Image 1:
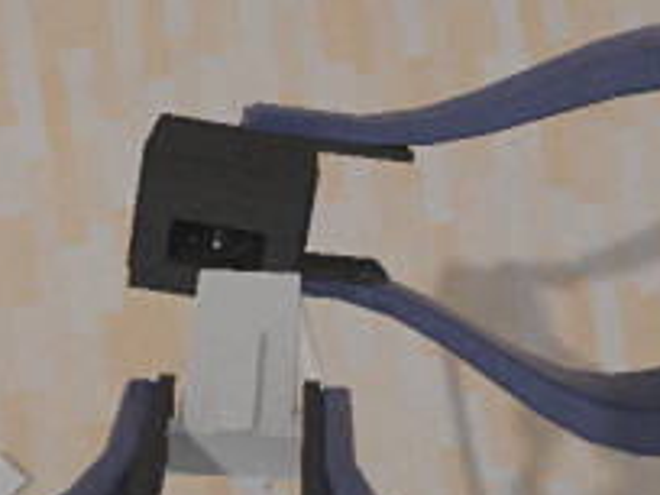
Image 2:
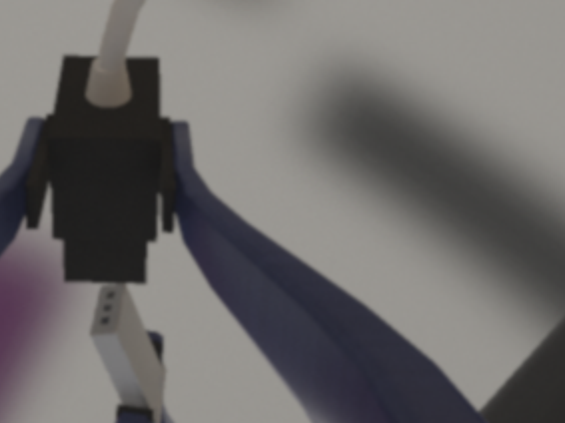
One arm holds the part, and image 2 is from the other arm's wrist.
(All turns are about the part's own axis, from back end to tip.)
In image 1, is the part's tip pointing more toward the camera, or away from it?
Away
